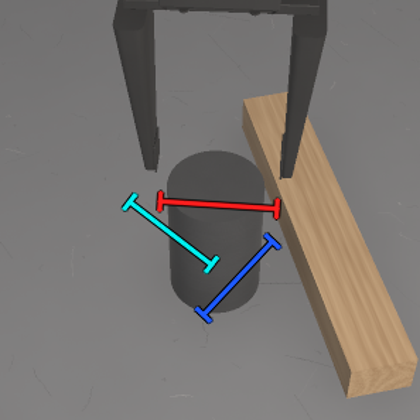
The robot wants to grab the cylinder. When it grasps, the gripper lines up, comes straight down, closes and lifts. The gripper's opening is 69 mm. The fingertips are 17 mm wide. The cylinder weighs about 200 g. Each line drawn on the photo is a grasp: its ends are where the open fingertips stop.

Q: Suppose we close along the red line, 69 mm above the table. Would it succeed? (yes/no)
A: yes
